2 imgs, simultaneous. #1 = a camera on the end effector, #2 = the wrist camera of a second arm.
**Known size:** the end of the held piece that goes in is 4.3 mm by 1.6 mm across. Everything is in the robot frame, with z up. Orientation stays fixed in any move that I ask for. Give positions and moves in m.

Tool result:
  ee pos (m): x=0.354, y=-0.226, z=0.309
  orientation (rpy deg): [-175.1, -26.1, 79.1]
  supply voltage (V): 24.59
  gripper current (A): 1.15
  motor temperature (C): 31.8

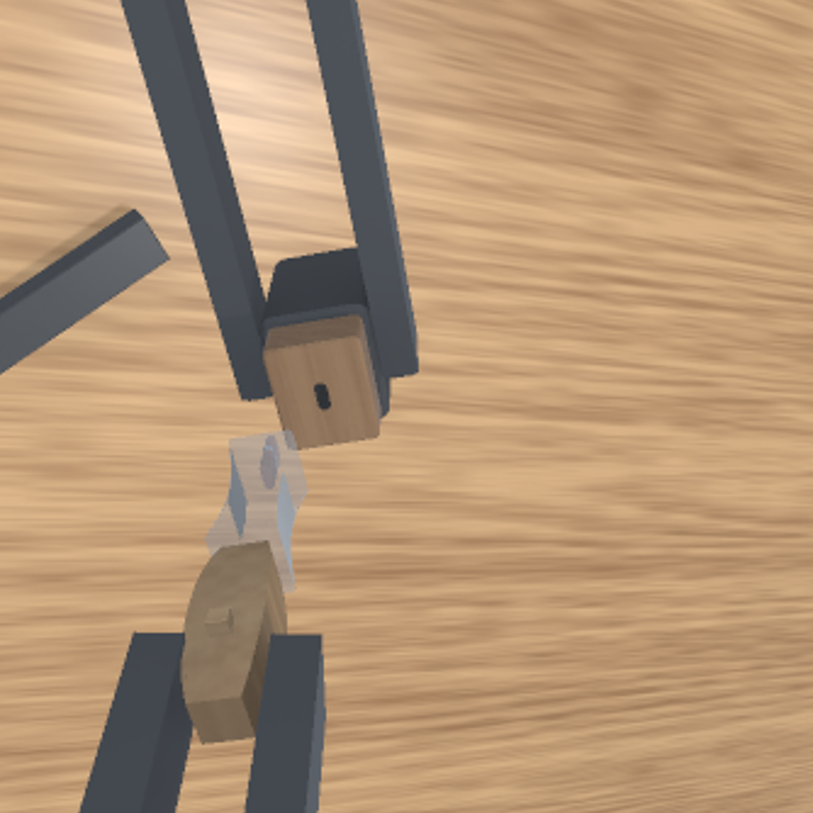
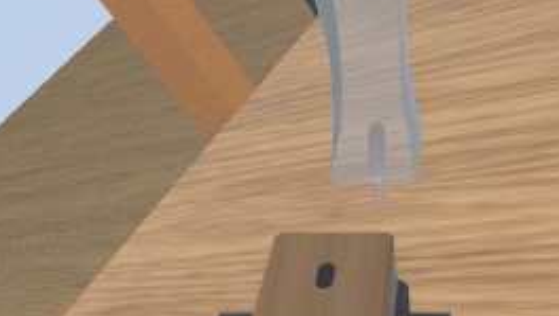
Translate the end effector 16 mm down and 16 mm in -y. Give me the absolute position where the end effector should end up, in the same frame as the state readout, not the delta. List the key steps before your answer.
Now at x=0.354, y=-0.226, z=0.309
Move by x=0.000, y=-0.016, z=-0.016
x: 0.354 + 0.000 = 0.354
y: -0.226 - 0.016 = -0.242
z: 0.309 - 0.016 = 0.293
So: x=0.354, y=-0.242, z=0.293
